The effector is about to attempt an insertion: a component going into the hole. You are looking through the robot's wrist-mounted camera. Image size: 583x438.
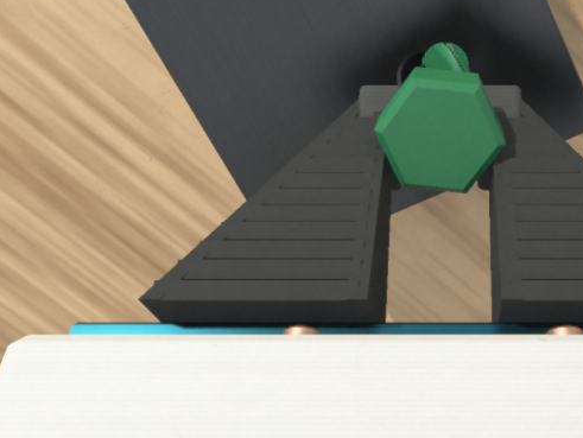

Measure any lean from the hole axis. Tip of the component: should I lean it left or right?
Right.

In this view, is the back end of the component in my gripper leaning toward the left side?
No

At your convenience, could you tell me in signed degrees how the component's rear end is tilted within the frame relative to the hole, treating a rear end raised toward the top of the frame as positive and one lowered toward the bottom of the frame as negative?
+2°

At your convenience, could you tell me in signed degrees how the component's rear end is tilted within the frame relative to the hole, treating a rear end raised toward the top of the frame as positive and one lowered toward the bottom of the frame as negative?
+2°

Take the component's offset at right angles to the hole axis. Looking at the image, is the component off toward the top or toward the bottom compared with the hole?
It's off toward the top of the image.
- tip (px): [445, 64]
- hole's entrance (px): [425, 78]
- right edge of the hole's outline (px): [451, 78]
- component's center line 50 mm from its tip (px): [441, 118]

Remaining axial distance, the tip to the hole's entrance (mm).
Unclear from nearly end-on: probably 0 to 14 mm. A side view would settle it.
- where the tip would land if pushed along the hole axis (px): [445, 63]
